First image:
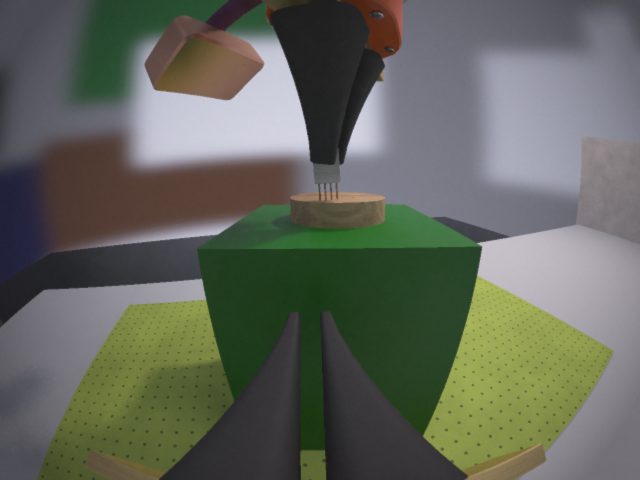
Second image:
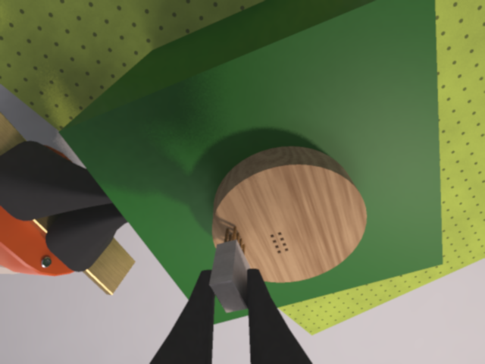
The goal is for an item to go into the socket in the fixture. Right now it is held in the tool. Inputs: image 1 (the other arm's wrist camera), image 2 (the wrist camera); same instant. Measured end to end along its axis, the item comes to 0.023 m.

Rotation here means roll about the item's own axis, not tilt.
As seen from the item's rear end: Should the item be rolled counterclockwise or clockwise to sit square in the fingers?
clockwise
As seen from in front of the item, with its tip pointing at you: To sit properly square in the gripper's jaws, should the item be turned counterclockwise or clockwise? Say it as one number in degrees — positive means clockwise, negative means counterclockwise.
-19.7
